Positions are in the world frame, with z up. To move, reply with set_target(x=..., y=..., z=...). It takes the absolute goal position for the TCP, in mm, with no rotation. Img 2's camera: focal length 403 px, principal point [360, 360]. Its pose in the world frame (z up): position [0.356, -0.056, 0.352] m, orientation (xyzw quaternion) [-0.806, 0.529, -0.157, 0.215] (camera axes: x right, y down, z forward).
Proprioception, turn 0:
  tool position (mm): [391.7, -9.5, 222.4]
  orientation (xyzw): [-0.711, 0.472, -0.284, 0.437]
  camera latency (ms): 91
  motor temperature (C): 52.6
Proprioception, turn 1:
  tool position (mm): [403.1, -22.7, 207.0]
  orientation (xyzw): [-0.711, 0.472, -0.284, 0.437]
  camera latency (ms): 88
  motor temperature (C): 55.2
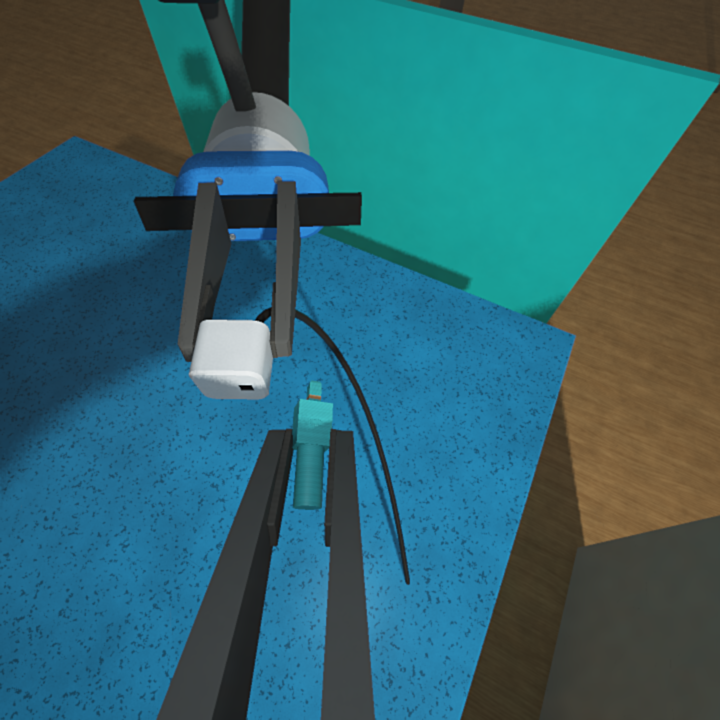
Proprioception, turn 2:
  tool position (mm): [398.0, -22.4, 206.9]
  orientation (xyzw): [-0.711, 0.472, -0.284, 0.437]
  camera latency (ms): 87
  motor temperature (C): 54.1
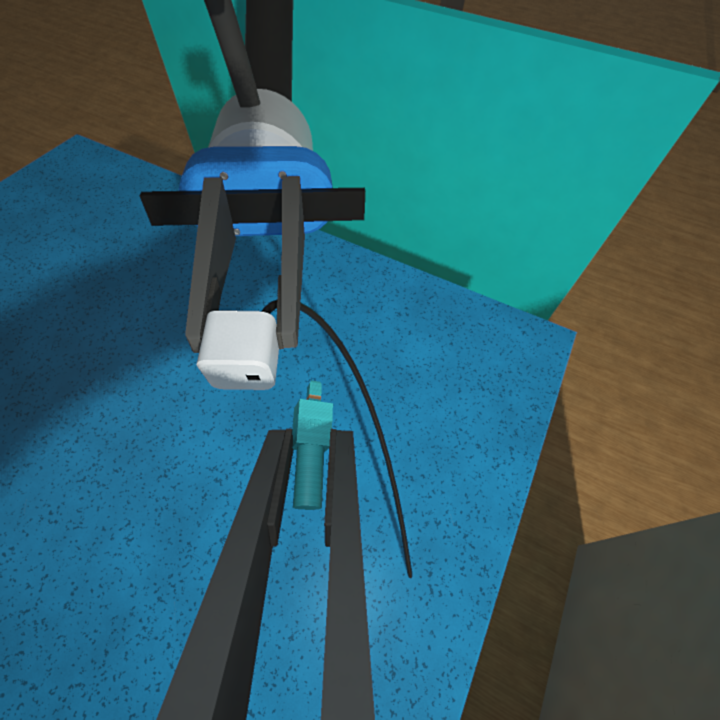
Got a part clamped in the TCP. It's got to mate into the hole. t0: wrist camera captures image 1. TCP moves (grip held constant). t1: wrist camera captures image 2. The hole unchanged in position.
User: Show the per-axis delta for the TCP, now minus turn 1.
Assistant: [-5.1, 0.3, -0.1]
